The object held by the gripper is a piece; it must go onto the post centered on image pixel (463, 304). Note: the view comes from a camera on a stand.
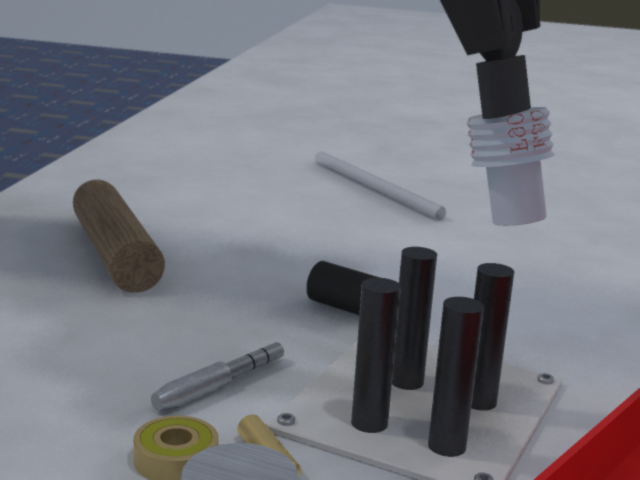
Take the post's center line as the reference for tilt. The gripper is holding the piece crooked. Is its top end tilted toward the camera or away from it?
away

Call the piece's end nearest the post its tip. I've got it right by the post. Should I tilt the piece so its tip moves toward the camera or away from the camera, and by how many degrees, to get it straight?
Tip away from the camera, 8°

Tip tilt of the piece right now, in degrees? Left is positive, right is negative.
-14°

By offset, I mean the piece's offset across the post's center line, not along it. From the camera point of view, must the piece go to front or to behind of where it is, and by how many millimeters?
To front, 15 mm

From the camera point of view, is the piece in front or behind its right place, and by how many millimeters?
Behind, 15 mm

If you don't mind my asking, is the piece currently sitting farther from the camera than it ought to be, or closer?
farther

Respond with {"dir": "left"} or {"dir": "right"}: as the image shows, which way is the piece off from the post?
{"dir": "right"}

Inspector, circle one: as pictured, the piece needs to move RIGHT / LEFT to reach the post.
Left
